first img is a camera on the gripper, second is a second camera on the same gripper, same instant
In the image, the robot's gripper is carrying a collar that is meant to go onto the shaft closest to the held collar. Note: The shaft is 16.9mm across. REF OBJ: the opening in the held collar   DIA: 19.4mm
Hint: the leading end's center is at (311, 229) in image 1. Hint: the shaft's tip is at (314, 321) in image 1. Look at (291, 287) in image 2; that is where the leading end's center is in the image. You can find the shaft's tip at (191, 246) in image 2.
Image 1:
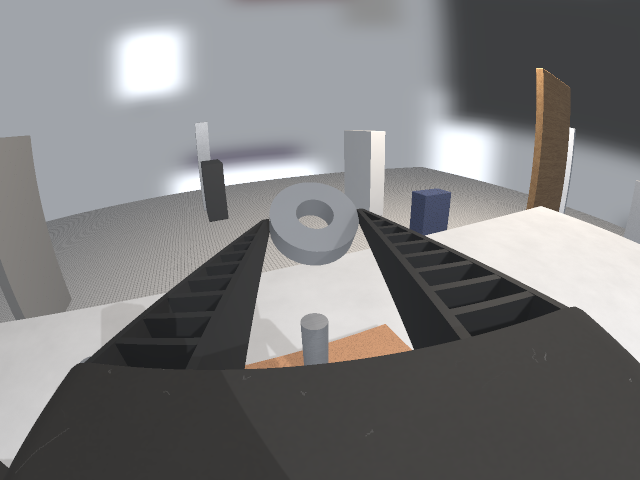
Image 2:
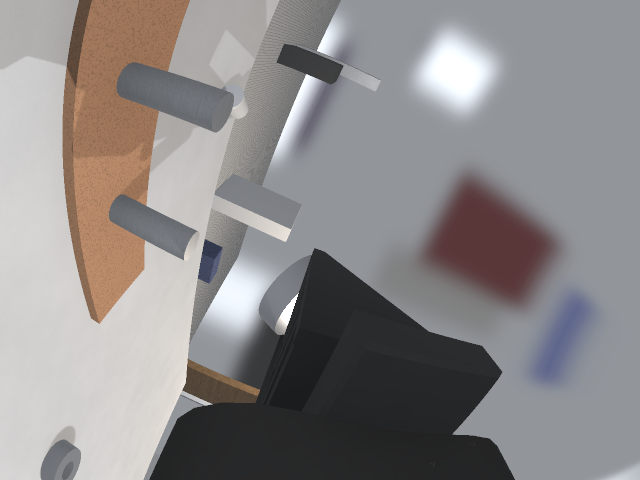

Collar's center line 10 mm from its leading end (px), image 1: (314, 217)
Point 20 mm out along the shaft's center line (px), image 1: (313, 293)
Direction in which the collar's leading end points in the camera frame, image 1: [-0.14, 0.57, 0.81]
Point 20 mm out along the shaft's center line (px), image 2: (225, 262)
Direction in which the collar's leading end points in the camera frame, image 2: [-0.70, -0.60, 0.40]
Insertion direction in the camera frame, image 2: [-0.91, -0.41, -0.11]
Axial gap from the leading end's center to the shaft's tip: 57.0 mm
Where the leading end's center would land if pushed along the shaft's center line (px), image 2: (196, 244)
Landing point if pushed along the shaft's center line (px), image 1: (315, 314)
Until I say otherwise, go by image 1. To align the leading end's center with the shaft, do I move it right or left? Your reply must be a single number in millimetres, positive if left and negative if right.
0.7
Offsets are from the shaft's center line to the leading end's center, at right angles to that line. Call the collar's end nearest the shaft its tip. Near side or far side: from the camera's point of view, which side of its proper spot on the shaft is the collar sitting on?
Far side
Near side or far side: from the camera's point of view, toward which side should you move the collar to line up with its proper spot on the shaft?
Near side
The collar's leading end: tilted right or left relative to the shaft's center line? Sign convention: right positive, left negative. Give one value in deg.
-8
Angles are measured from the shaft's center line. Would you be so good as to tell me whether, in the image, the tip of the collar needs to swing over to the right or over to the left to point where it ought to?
It needs to swing 8° over to the right.
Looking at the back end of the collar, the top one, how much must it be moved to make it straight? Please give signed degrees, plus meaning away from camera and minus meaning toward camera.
+33°
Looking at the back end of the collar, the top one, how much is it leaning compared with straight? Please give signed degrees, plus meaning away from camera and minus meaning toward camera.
-33°
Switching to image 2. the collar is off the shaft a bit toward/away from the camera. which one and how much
away, 6.5 mm
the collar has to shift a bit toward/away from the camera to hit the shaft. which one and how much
toward, 6.5 mm
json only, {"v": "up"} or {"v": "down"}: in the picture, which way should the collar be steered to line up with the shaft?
{"v": "down"}
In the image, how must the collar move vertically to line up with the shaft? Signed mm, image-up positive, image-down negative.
-2.2 mm
